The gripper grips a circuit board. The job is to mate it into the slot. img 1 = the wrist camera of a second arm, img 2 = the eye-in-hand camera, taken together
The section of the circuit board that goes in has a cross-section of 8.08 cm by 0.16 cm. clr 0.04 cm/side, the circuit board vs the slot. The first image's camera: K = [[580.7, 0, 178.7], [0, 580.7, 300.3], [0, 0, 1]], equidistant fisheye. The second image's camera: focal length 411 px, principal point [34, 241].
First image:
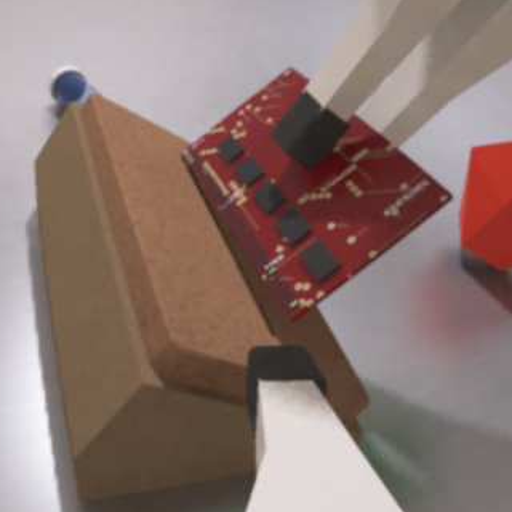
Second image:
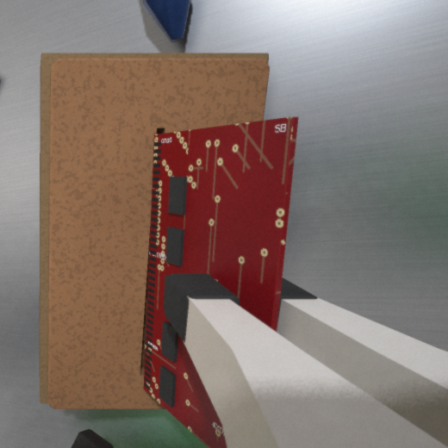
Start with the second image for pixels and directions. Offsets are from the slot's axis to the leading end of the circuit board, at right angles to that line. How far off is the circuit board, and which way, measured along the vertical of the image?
1.5 mm toward the bottom
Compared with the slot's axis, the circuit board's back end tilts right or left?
right
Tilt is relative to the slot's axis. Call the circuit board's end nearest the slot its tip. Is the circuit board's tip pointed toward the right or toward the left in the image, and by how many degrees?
Toward the left, 18°
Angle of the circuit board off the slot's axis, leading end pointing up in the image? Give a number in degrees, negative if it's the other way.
-3
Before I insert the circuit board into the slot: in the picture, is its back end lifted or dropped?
Lifted
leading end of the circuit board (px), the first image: [226, 221]
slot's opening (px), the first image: [220, 229]
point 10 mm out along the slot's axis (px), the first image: [243, 202]
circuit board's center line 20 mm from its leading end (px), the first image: [285, 175]
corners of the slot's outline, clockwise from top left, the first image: [180, 156], [186, 159], [277, 335], [269, 332]
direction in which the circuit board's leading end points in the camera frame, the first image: [-0.77, 0.60, 0.22]
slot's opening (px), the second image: [151, 260]
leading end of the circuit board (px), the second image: [150, 268]
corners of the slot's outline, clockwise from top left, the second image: [156, 131], [164, 131], [147, 372], [140, 372]
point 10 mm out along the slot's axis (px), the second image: [161, 270]
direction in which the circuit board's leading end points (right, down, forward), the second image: [-0.31, -0.17, 0.94]
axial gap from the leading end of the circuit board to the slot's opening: 3.5 mm
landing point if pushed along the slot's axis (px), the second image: [147, 265]
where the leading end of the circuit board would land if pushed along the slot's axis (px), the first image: [218, 230]
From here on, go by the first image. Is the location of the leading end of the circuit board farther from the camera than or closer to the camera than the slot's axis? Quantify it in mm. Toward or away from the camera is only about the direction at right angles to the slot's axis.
1.9 mm closer
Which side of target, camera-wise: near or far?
Near.
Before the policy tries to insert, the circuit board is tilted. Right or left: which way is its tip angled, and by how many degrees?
Left, 12 degrees
